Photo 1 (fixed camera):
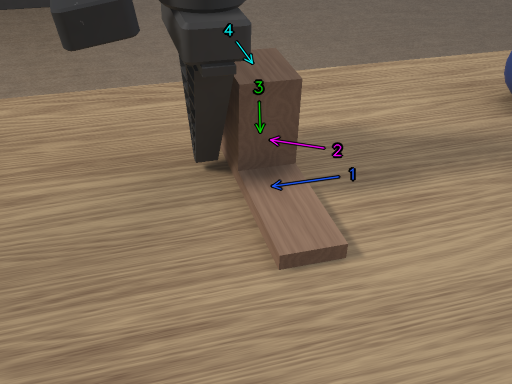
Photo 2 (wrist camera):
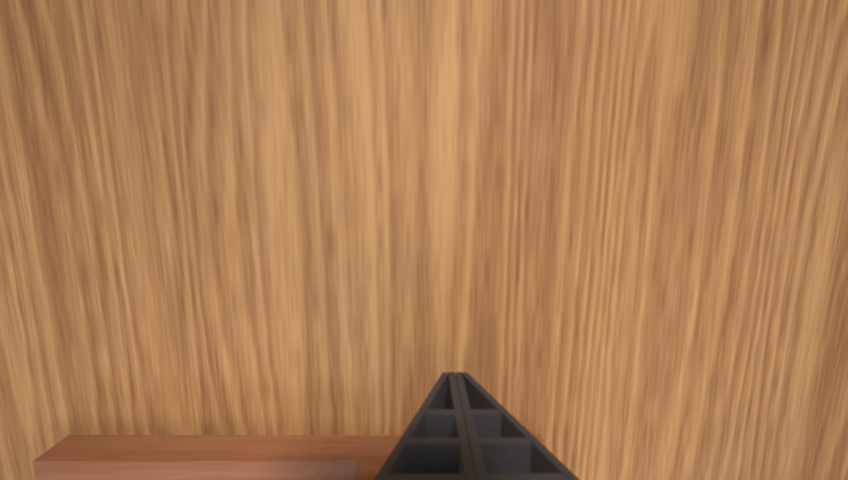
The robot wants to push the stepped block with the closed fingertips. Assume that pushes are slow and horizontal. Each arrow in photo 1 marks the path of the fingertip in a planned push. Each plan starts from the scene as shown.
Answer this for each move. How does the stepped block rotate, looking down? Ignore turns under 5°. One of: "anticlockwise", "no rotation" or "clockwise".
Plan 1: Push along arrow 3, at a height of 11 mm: no rotation
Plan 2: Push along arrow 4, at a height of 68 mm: no rotation
